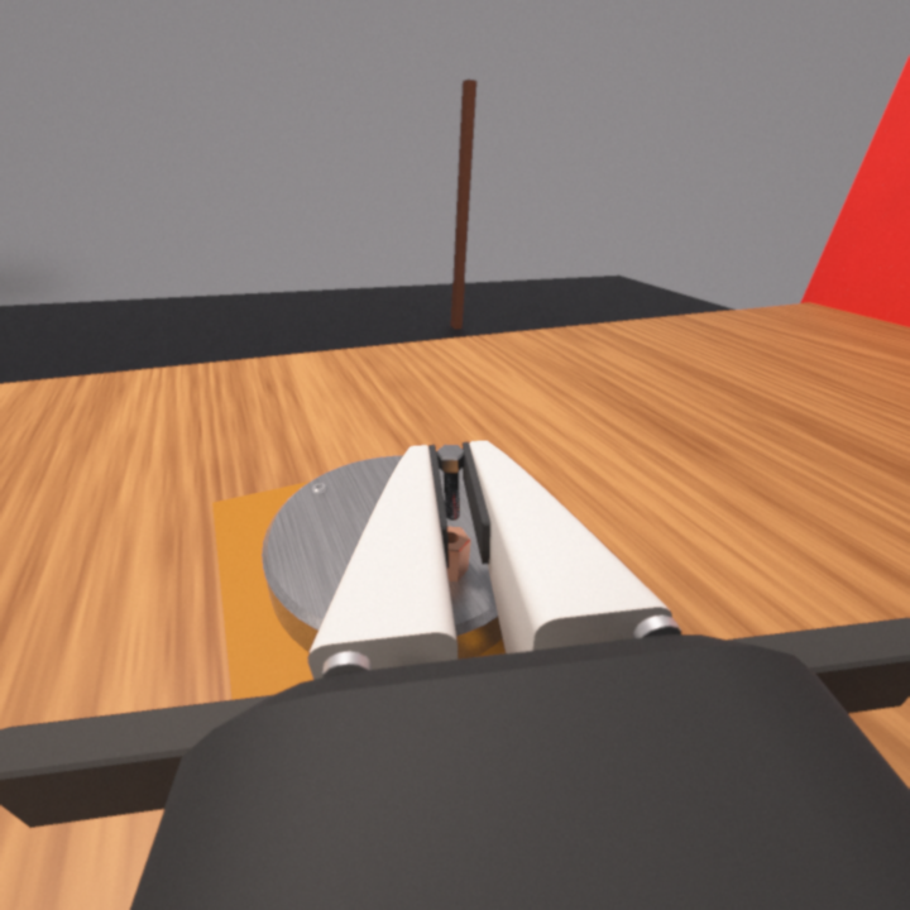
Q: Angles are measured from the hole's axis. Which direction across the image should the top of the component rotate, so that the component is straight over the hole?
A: Right
